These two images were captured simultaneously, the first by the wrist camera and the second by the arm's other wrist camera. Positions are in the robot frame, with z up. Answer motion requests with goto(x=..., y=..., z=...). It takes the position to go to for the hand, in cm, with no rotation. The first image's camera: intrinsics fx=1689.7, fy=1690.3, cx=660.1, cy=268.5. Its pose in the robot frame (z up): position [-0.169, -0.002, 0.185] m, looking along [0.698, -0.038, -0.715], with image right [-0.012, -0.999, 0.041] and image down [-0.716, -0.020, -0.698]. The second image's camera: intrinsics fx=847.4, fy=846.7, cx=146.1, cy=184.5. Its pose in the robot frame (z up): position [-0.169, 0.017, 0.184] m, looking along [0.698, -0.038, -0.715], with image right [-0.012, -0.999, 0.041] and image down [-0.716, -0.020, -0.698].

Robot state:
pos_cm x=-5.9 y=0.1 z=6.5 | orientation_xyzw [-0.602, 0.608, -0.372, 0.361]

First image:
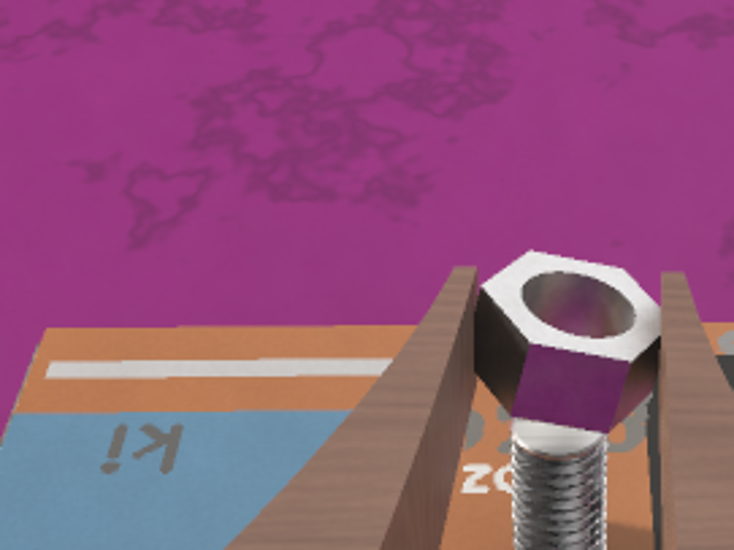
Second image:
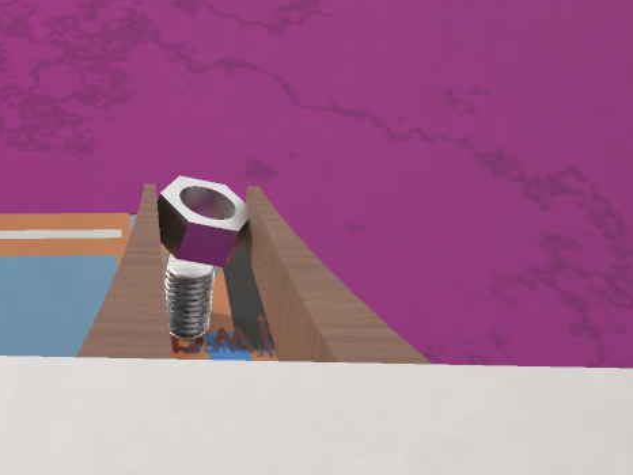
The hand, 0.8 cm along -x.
goto(x=-6.7, y=0.1, z=6.5)

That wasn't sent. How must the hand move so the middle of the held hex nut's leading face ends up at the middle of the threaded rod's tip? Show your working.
Now at x=-5.9 y=0.1 z=6.5
Move by x=0.2 y=0.0 z=-0.9
x: -5.9 + 0.2 = -5.7
y: 0.1 + 0.0 = 0.1
z: 6.5 - 0.9 = 5.6
Answer: goto(x=-5.7, y=0.1, z=5.6)
